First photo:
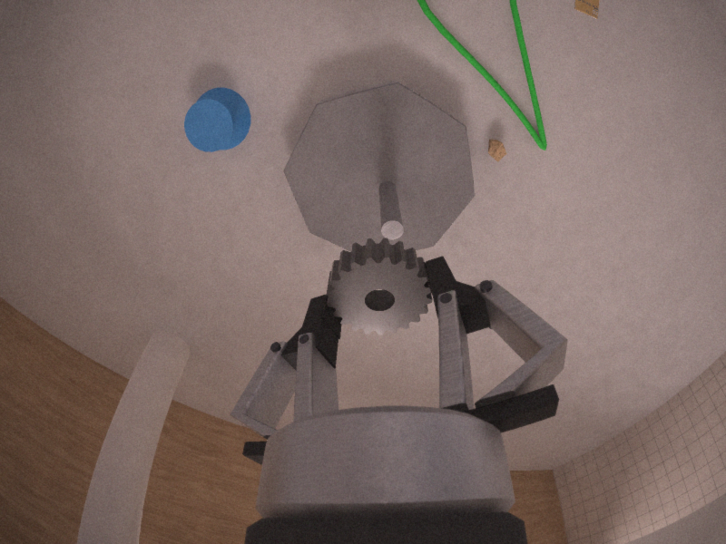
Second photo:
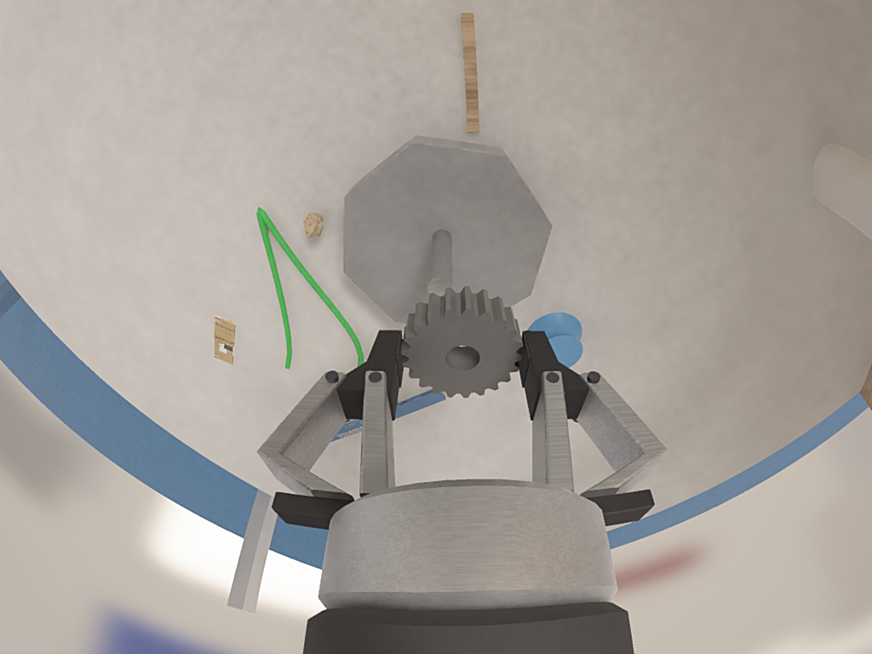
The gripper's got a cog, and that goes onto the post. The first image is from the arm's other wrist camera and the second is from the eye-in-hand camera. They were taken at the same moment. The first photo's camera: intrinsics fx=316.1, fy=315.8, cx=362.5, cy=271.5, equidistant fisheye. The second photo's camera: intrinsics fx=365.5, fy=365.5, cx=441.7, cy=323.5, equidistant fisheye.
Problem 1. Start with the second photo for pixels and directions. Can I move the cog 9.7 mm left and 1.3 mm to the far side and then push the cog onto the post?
Yes. It's already straight, so go ahead.
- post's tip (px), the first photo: [392, 230]
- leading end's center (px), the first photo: [379, 279]
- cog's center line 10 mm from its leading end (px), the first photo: [379, 293]
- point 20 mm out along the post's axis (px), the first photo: [394, 250]
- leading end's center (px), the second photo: [461, 334]
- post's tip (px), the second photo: [440, 288]
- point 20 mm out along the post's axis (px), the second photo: [439, 312]
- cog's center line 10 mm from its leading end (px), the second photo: [462, 350]
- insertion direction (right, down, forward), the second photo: [0.02, -0.62, 0.78]
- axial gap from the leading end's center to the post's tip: 37.4 mm
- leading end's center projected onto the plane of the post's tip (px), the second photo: [459, 285]
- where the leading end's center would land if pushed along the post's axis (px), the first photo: [377, 237]

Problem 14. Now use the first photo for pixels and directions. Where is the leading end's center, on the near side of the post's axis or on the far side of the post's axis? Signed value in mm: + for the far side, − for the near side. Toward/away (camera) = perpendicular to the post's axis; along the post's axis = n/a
4.3

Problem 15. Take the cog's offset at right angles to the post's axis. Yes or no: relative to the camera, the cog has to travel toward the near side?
Yes
